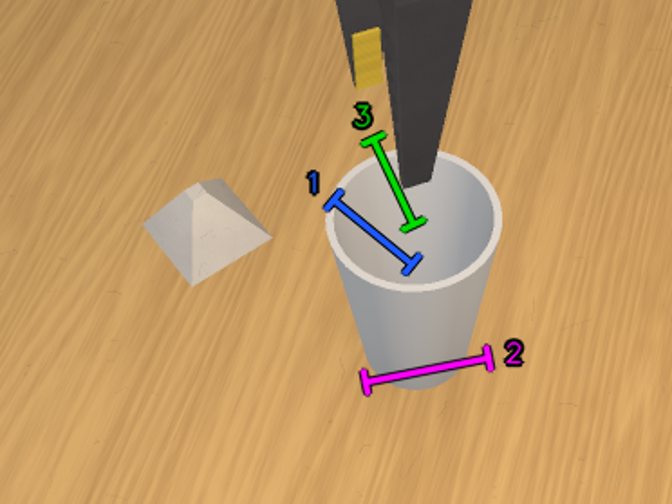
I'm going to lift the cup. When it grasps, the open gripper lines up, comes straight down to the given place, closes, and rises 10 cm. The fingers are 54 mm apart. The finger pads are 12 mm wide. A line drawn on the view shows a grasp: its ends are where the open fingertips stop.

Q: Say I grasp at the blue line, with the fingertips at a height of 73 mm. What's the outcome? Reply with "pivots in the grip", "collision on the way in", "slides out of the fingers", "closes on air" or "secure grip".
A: secure grip
